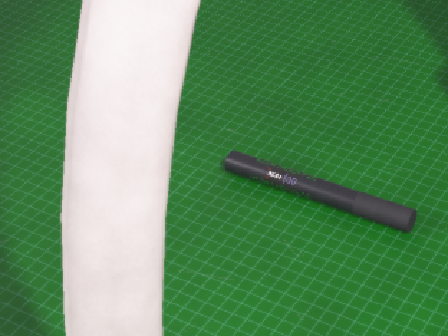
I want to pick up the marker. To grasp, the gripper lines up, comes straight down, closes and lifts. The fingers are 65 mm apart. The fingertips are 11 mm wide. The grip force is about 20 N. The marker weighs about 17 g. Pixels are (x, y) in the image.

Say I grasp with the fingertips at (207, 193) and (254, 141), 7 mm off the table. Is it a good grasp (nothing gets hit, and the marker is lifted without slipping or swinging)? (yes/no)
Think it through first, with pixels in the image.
Way in: clear.
The fingers overlap it by 10 mm from their tips.
Width at the pads: 15 mm
Once gripped, the pads press on it head-on.
Weight: about 17 g
Center of mass: (318, 190), 68 mm horizontally from the middle of where it's gripped
The pads can hold that.
Answer: yes
